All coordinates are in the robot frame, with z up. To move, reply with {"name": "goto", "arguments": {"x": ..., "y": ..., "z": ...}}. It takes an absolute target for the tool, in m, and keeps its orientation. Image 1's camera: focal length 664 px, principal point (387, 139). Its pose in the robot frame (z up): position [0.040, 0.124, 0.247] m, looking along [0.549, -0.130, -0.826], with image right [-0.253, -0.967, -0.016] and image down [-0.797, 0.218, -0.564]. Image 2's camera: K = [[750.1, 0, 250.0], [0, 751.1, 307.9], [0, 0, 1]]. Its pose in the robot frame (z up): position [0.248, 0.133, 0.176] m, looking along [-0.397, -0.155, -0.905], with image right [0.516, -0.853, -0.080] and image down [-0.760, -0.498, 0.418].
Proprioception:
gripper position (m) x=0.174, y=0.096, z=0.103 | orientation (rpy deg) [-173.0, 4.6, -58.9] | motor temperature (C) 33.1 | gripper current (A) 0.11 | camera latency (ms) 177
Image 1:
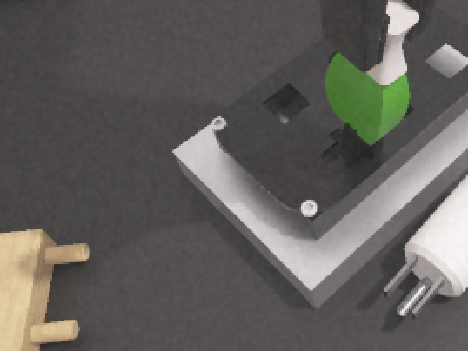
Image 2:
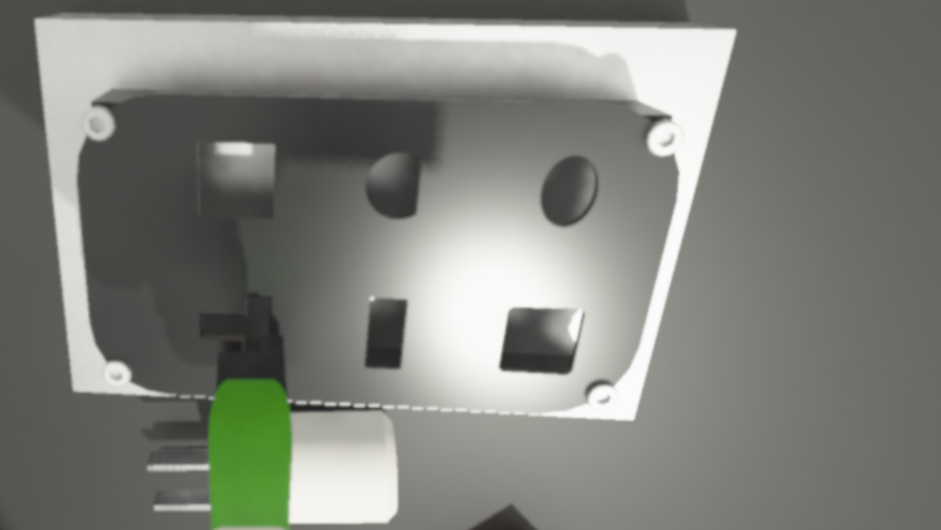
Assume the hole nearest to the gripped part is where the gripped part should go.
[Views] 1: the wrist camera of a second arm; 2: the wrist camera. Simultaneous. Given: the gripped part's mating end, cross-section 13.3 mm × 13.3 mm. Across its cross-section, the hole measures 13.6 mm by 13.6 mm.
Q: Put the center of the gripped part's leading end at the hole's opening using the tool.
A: {"name": "goto", "arguments": {"x": 0.178, "y": 0.102, "z": 0.101}}

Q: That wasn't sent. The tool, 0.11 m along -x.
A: {"name": "goto", "arguments": {"x": 0.064, "y": 0.096, "z": 0.103}}

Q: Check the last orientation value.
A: [-173.0, 4.6, -58.9]
